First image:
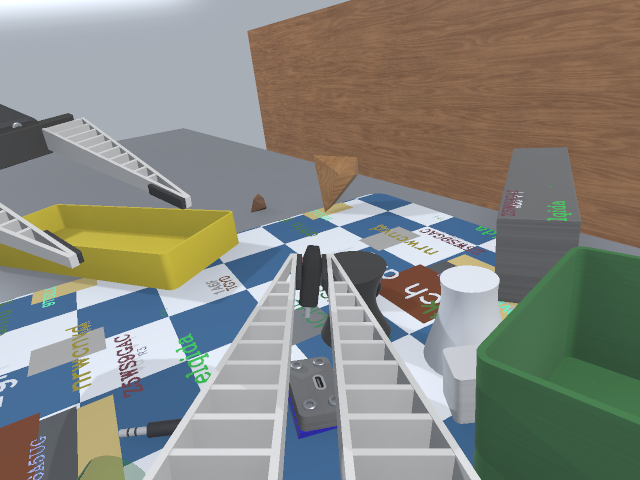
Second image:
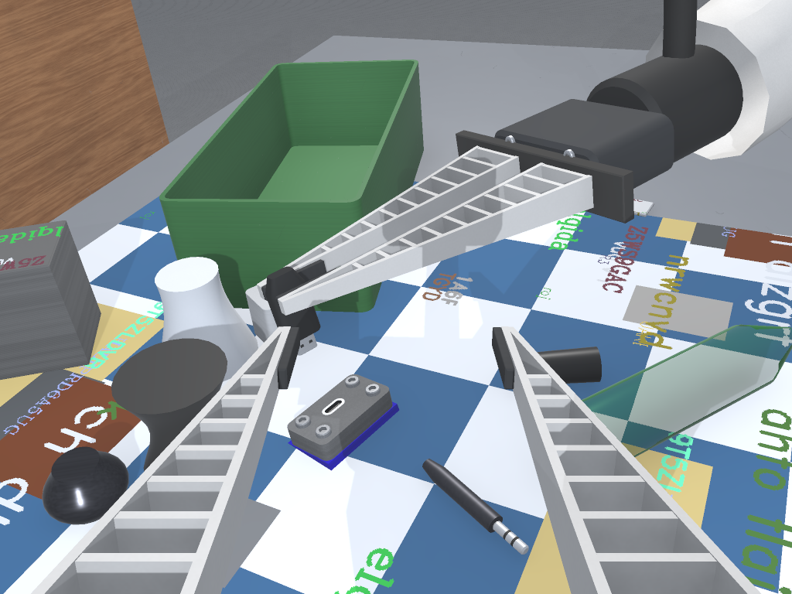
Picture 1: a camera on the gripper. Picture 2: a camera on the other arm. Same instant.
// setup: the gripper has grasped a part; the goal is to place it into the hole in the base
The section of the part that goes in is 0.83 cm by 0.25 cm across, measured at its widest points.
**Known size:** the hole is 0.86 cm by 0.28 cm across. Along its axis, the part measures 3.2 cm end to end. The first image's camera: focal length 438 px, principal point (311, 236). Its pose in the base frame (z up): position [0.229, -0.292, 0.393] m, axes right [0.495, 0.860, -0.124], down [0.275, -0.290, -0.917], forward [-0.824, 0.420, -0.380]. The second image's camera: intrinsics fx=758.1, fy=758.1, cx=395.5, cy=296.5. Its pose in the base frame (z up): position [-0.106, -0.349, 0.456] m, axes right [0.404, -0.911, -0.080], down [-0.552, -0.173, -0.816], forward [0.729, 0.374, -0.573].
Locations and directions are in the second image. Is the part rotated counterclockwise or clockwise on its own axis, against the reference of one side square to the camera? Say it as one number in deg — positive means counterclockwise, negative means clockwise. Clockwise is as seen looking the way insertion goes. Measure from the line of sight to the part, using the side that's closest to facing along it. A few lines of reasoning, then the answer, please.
Across its tip, its midline runs from (298, 355) to (317, 345)
Square to the camera, that would run from (296, 354) to (318, 346)
So it's rolled about 19° counterclockwise
=> +19

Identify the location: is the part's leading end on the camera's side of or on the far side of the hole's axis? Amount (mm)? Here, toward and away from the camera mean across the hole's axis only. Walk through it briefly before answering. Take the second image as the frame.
The second image: tip at (307, 350), hole at (333, 406)
The first image: tip at (306, 313), hole at (319, 382)
Let g be the gap along the axis, d the offset away from the second image's camera, and s the offset to the right in the second image
s ≈ -3.6 mm
In the second image it looks 22.2 mm out along the axis: 0.8 g + 0.6 d = 22.2
In the first image it looks -5.9 mm across the axis (right is positive): 0.94 d - 0.35 s = -5.9
Solving: g = 33.5 mm, d = -7.6 mm
=> 7.6 mm to the camera's side

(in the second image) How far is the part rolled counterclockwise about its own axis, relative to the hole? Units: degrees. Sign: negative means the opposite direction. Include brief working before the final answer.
Across its tip, its midline runs from (298, 355) to (317, 345)
Matched to the hole, that would run from (299, 356) to (315, 344)
So it's rolled about 14° clockwise
=> -14

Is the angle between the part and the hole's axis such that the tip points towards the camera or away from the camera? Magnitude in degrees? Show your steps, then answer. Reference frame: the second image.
Tip at (307, 350)
30 mm back along its center line: (281, 278)
If it were straight, that would be at (287, 279)
The difference has a component of 3.0 px away from the camera
At about 1.29 px/mm, that's 3.0 / 1.29 = 2.3 mm
Its tail end leans asin(2.3 / 30) = 4° that way, so its tip points towards the camera
=> 4 deg towards

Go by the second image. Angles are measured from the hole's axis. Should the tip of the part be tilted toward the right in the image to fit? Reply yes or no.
no

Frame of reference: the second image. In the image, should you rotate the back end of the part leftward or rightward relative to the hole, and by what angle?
Rightward, 3°
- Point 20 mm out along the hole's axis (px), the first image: (319, 346)
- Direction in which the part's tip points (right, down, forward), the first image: [-0.09, 0.94, 0.33]
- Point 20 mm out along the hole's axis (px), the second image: (322, 365)
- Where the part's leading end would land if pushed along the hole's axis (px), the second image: (327, 420)
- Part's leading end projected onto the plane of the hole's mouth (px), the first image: (307, 373)
